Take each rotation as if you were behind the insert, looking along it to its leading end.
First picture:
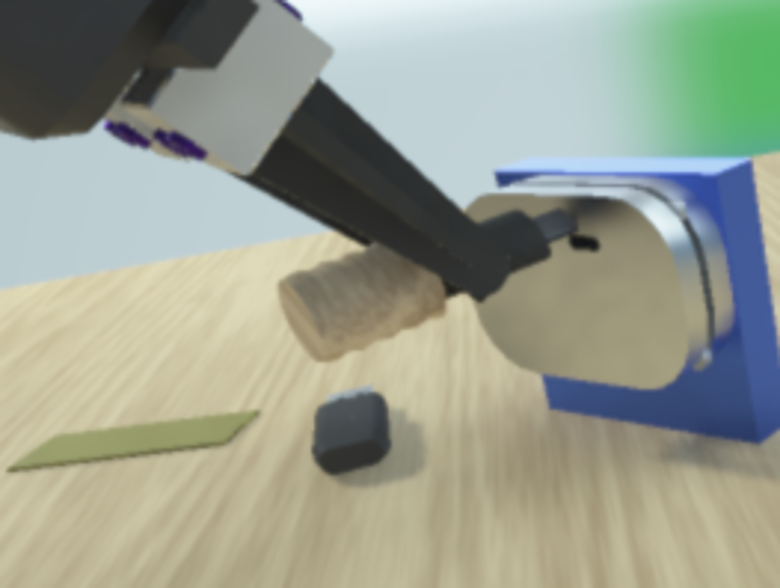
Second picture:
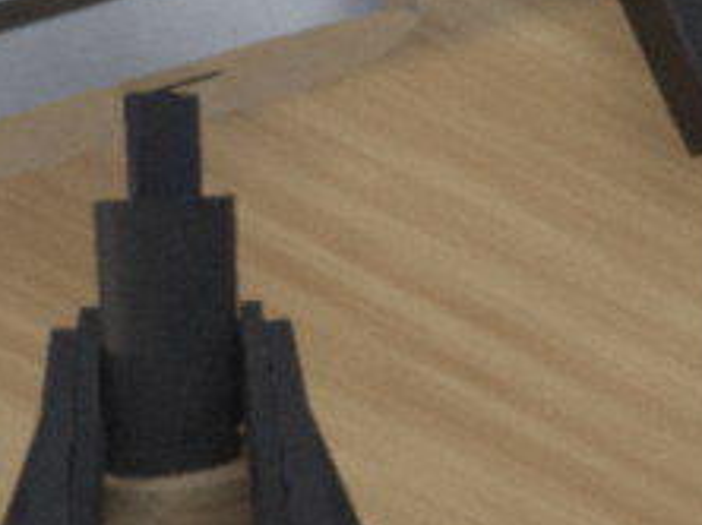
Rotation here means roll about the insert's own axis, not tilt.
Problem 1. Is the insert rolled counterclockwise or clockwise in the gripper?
Clockwise
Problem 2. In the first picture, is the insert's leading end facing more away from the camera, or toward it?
Away
